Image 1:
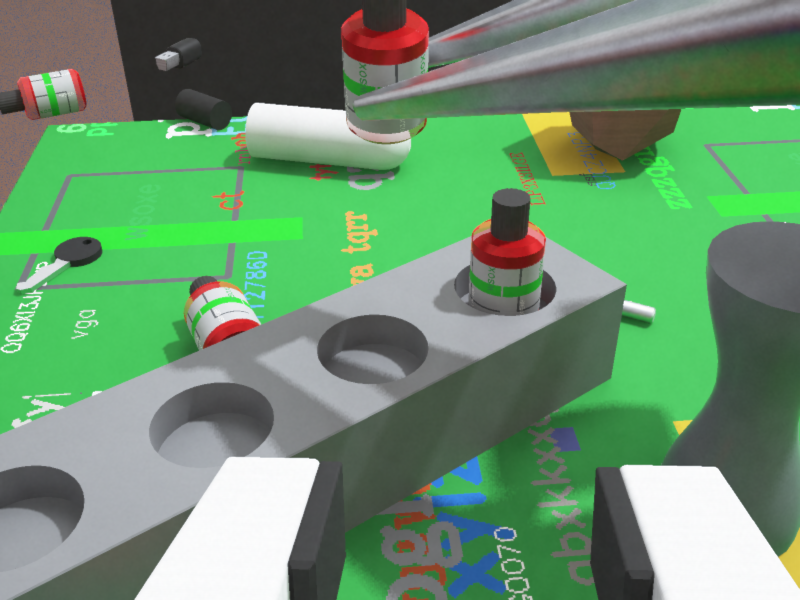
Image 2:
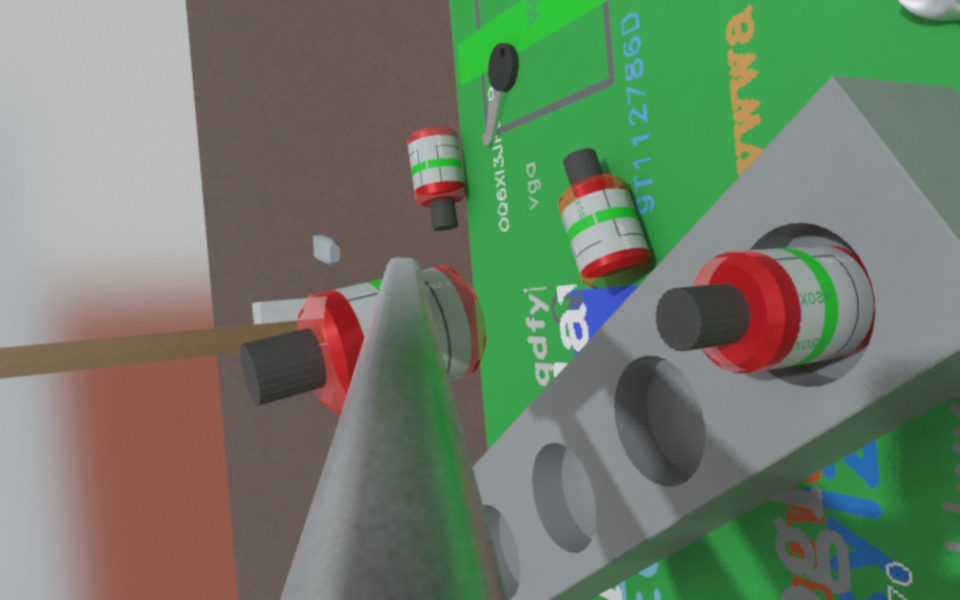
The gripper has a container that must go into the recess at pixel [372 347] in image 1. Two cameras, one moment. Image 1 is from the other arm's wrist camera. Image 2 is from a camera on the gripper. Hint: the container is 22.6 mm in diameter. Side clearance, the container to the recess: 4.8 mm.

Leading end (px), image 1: (386, 125)
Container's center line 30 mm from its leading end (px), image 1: (384, 26)
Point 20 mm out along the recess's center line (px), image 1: (370, 290)
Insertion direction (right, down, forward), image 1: [0.01, 0.81, 0.58]
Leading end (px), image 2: (462, 318)
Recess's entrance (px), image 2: (656, 420)
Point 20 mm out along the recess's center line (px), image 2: (591, 433)
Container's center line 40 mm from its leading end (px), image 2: (267, 370)
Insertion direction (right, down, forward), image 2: [0.87, -0.08, 0.49]
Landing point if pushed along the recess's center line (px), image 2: (667, 297)
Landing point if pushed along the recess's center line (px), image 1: (389, 287)
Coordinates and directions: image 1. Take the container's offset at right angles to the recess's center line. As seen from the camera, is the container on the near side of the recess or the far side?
far
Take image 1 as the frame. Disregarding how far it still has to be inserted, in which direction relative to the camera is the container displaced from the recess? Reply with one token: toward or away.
away
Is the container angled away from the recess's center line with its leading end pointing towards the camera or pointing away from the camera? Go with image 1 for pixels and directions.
Away
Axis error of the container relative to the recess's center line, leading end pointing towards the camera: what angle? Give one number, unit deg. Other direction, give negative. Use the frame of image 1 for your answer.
-8
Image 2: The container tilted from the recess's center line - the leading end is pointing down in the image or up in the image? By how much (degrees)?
Up, 8°
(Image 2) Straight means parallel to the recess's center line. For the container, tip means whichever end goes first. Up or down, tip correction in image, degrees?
Down 8°
